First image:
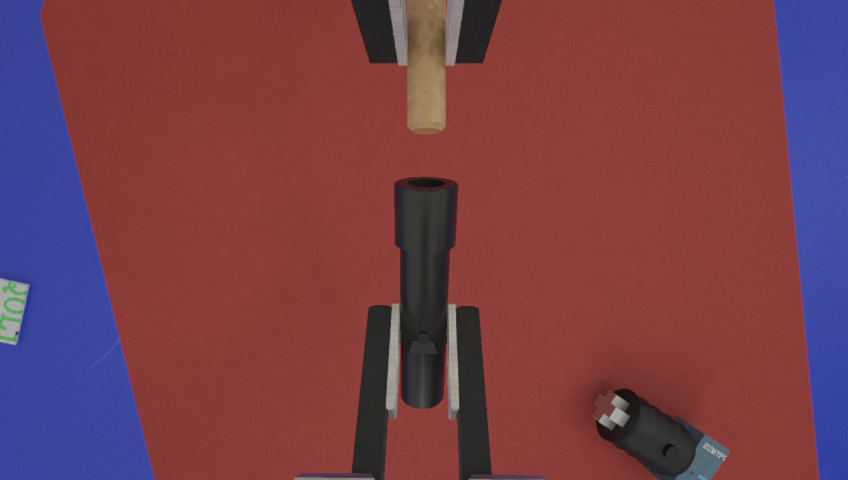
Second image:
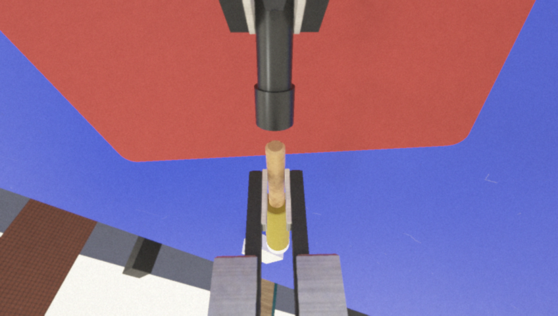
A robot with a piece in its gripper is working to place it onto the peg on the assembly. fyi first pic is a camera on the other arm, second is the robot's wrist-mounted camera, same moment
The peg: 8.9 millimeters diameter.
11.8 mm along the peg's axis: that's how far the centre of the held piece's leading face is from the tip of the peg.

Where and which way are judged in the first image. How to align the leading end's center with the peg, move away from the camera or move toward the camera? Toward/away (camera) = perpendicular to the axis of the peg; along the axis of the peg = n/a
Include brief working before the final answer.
The first image: leading end at (426, 183), peg at (426, 131)
The second image: leading end at (274, 123), peg at (275, 145)
Let g be the gap along the axis, d the offset away from the first image's camera, and s the offset to the right in the first image
s ≈ 0.0 mm
In the first image it looks 11.9 mm out along the axis: 0.97 g + 0.22 d = 11.9
In the second image it looks 9.3 mm out along the axis: 0.67 g + 0.74 d + 0.01 s = 9.3
Solving: g = 11.9 mm, d = 1.8 mm
So: Toward
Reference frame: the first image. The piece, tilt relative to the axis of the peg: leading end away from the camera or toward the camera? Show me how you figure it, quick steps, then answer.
If it were straight, the piece would be seen about 84° from end-on
It's seen about 102° from end-on
Its rear end leans 102 - 84 = 18° away from the camera, so its leading end points toward the camera
So: Toward
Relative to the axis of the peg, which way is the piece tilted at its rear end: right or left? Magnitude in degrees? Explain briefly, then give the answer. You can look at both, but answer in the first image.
Leading end at (426, 183)
50 mm back along its center line: (422, 356)
If it were straight, that would be at (426, 386)
The difference has a component of 3.6 px left
At about 3.75 px/mm, that's 3.6 / 3.75 = 1.0 mm
Its rear end leans asin(1.0 / 50) = 1° that way, so its leading end points right
So: 1 degree left
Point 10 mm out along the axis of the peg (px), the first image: (426, 174)
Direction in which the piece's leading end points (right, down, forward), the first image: [0.02, -0.93, -0.37]
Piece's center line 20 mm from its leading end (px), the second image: (274, 72)
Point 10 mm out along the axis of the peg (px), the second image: (274, 129)
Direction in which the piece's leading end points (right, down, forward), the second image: [-0.01, 0.83, 0.55]
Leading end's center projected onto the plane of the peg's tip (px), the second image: (275, 142)
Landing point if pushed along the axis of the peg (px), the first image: (426, 132)
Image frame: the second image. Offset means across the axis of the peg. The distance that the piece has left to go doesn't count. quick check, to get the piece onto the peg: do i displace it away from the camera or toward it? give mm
toward the camera, 1.8 mm
